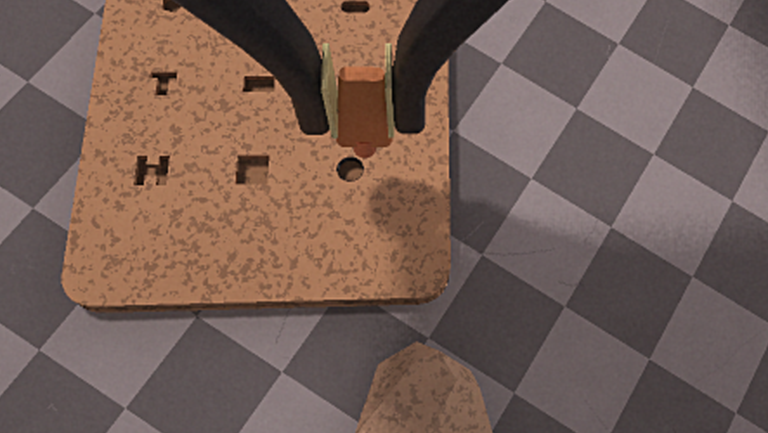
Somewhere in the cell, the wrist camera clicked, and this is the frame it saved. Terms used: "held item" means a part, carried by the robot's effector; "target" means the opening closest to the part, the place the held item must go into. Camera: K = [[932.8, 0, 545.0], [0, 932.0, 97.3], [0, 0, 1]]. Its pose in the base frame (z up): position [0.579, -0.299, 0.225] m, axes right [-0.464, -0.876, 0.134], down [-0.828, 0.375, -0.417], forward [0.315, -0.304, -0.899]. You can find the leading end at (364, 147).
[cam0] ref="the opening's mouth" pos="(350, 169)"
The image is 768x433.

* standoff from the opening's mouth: 16.8 mm
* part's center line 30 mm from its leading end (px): (362, 87)
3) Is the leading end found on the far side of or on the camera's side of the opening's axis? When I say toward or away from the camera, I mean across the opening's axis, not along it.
camera's side
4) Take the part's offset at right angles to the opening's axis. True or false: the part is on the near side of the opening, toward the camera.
True
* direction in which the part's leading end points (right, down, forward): [-0.15, 0.45, 0.88]
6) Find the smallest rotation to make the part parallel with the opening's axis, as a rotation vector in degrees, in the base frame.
[-2, -1, 0]
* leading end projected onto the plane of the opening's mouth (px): (367, 173)
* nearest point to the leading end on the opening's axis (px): (346, 143)
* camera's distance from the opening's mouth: 23.2 cm
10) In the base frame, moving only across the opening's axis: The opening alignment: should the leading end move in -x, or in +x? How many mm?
+x, 2.8 mm
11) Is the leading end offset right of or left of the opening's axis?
right
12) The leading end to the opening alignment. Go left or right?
left
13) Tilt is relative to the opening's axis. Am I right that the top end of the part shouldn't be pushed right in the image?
Yes
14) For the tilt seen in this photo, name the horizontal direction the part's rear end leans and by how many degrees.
Right, 2°
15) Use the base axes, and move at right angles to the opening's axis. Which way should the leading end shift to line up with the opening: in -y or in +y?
+y
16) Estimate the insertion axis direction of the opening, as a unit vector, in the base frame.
[0.00, 0.00, -1.00]
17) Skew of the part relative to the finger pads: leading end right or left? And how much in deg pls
left, 2 deg
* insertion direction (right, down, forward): [-0.13, 0.42, 0.90]
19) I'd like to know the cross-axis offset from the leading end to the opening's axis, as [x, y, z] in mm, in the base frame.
[2.8, 3.4, 0.0]
